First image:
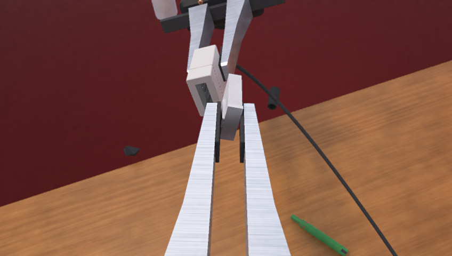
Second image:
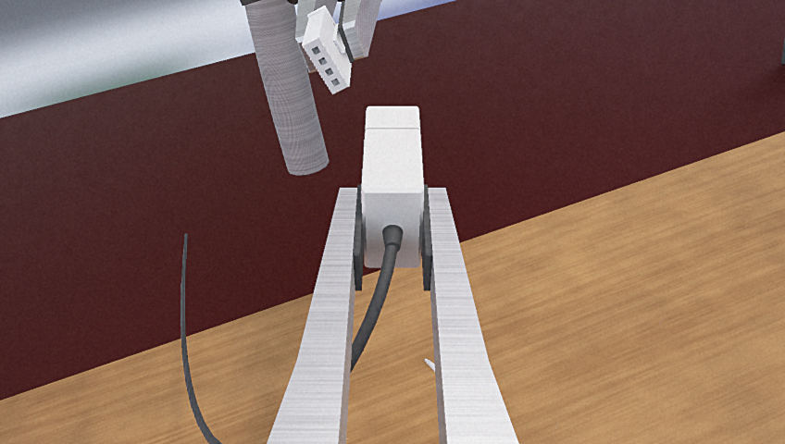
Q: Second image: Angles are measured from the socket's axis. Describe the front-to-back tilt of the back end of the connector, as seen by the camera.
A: Leaning away from the camera

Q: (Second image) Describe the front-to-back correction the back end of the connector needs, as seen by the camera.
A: Leaning toward the camera

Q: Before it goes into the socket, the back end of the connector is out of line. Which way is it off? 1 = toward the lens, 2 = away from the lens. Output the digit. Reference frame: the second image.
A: 2

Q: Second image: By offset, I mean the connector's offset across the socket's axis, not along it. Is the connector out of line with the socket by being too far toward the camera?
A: Yes

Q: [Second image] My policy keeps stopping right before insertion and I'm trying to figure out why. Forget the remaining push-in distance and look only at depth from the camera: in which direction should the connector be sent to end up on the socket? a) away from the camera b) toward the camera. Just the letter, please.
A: a

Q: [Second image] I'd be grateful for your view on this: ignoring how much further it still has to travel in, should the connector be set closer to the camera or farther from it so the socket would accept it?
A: farther

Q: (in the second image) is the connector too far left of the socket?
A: yes

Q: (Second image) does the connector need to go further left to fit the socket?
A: no

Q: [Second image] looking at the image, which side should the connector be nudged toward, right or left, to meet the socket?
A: right
